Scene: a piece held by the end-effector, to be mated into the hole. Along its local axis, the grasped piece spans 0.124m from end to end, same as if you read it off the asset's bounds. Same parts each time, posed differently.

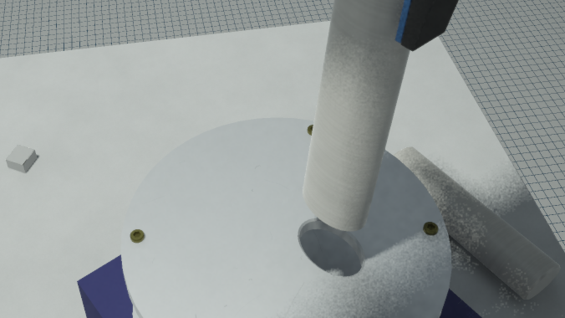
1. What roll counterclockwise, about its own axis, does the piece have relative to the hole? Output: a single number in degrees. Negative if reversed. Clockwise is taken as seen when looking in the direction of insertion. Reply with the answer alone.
-2
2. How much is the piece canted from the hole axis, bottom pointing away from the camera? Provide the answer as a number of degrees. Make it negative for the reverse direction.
-4
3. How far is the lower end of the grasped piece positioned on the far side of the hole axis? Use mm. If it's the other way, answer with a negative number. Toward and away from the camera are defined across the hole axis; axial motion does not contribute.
3.2
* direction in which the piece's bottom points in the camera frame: [-0.03, 0.77, 0.63]

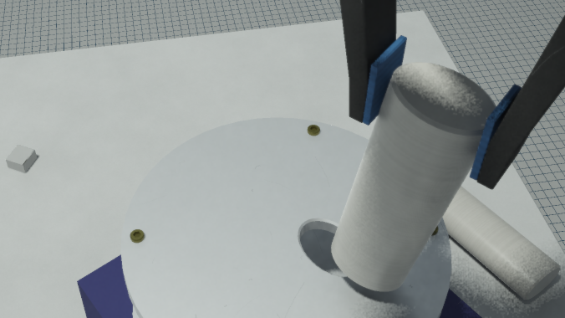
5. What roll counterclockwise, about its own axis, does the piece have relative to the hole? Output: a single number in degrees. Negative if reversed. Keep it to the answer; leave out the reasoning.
18
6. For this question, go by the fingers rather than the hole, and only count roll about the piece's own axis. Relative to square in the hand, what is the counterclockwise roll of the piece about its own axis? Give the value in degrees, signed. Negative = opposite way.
4
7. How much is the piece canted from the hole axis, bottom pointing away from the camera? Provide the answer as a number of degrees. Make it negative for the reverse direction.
10
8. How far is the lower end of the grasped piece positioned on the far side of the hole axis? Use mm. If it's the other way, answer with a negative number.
-13.5
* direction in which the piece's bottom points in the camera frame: [-0.01, 0.60, 0.80]

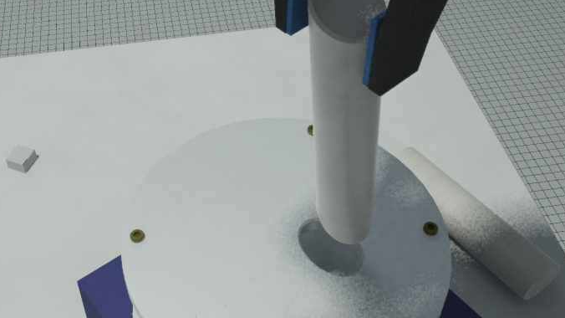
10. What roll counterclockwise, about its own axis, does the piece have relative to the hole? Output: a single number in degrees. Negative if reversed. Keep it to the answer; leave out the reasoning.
-28
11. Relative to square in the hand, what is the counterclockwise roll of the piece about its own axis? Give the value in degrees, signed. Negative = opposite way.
-32
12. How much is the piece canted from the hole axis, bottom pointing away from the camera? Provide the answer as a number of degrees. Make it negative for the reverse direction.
8
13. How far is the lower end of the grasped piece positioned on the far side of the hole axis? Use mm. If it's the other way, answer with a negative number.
-2.4
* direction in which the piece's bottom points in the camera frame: [0.13, 0.65, 0.75]

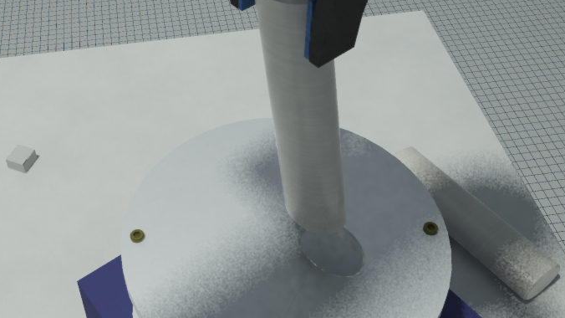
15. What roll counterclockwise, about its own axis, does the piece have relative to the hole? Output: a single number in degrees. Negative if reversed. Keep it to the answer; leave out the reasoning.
-3
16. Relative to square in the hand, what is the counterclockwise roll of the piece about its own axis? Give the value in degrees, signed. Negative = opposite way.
-4
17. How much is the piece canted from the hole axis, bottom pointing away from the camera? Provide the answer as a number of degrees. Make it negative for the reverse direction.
-2
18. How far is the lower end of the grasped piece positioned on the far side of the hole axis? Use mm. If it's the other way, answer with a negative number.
8.3
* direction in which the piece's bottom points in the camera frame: [0.17, 0.78, 0.61]

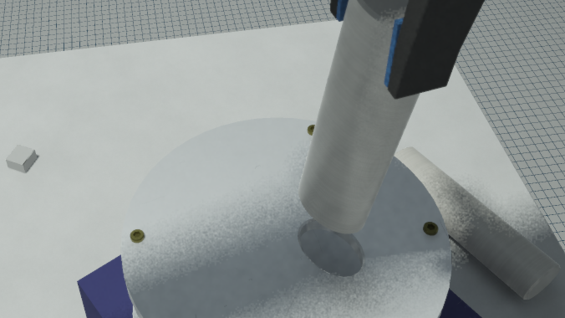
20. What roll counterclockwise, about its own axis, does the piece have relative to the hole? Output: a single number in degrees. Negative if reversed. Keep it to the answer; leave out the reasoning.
7
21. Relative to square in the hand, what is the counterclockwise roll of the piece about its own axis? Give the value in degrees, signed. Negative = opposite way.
26
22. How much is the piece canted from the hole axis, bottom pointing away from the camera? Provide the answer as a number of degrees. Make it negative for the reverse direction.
6
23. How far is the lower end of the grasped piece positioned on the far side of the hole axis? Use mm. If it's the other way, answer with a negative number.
2.0
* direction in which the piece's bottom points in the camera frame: [-0.05, 0.65, 0.76]
